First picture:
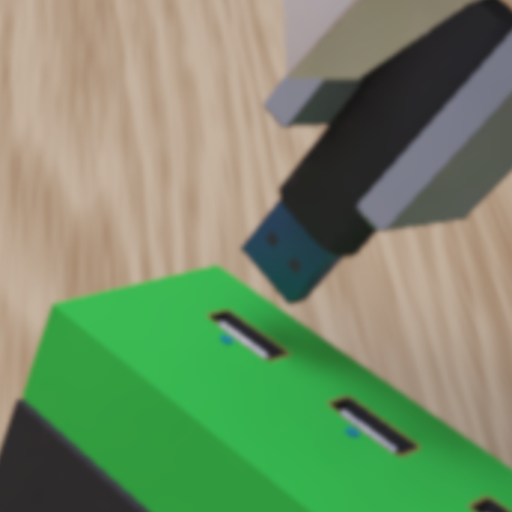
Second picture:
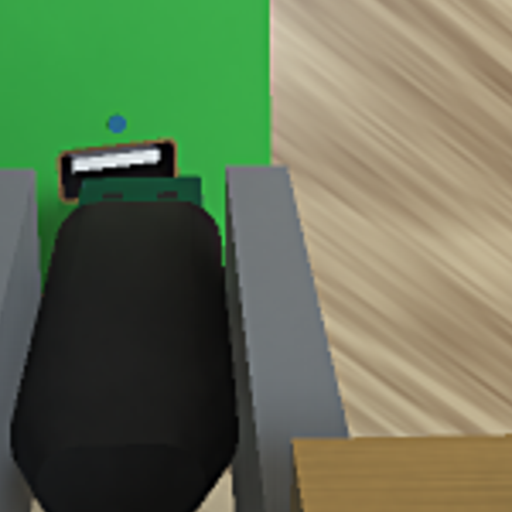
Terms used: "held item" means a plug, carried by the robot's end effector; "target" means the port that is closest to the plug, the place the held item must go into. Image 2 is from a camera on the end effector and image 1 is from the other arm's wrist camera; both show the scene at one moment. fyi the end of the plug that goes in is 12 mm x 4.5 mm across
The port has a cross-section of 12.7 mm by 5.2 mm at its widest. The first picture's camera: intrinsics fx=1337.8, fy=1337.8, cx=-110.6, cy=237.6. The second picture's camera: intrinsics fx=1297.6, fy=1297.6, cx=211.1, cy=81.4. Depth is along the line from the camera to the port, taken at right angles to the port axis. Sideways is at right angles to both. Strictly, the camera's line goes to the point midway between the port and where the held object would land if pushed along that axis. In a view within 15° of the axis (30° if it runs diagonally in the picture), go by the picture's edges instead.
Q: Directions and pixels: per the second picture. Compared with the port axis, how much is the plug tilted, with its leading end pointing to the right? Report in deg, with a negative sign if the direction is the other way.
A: 17

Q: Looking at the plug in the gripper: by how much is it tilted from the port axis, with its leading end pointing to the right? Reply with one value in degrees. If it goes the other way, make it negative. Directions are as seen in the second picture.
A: 17

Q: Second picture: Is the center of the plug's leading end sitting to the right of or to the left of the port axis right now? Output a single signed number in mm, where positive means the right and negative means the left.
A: -0.5

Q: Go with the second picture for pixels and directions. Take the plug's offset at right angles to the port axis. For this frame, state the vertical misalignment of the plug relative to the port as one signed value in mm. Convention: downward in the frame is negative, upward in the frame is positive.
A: +1.0 mm

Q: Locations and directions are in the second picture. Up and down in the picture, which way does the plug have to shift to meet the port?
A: Down
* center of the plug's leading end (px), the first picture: [272, 274]
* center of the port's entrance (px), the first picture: [247, 334]
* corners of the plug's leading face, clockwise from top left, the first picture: [238, 248], [256, 244], [306, 301], [287, 306]
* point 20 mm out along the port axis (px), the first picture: [293, 226]
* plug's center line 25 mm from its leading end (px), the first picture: [368, 159]
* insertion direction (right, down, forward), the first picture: [-0.22, 0.85, 0.47]
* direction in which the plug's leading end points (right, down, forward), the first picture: [-0.36, 0.67, 0.64]
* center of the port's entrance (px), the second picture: [118, 170]
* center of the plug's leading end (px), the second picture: [142, 197]
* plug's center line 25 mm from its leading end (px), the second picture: [134, 301]
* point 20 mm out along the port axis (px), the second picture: [169, 235]
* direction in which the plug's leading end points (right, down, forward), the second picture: [-0.03, -0.26, 0.97]
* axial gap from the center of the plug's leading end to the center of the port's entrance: 11.7 mm
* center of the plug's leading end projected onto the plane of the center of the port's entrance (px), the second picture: [114, 162]
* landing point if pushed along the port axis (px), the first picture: [246, 337]

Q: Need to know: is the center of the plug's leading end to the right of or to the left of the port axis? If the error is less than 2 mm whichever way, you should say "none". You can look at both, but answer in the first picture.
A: none

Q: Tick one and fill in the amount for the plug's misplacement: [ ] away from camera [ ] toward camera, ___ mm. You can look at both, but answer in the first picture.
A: Toward camera, 1.1 mm

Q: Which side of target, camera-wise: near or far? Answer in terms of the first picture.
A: Near.
